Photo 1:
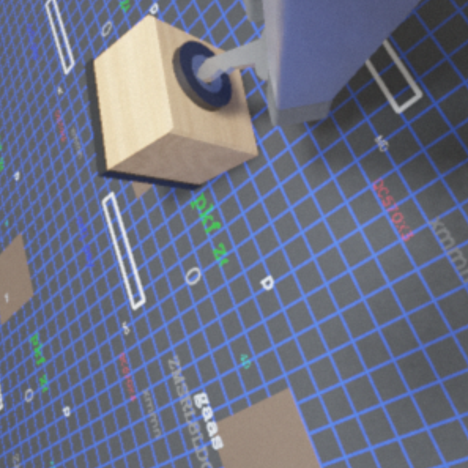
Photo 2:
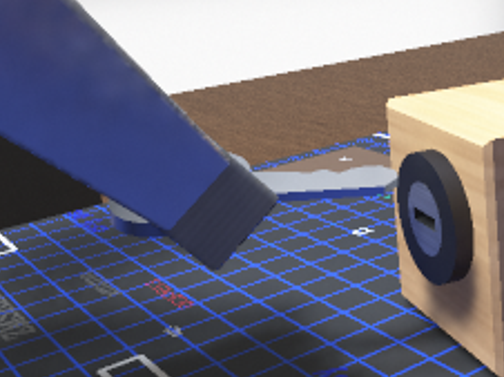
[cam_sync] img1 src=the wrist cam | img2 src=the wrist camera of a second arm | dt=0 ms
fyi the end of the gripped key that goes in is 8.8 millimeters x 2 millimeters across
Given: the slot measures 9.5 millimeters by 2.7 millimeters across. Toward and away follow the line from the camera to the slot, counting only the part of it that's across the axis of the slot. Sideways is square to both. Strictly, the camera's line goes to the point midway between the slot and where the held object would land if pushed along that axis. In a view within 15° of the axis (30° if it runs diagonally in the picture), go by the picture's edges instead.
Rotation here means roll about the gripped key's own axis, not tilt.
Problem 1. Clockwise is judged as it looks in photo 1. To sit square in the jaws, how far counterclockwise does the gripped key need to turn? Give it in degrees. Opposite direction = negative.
15
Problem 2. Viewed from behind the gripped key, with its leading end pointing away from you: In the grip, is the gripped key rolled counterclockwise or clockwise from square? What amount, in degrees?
15 degrees clockwise
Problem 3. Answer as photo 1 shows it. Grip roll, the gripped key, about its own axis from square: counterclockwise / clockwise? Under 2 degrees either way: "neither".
Clockwise
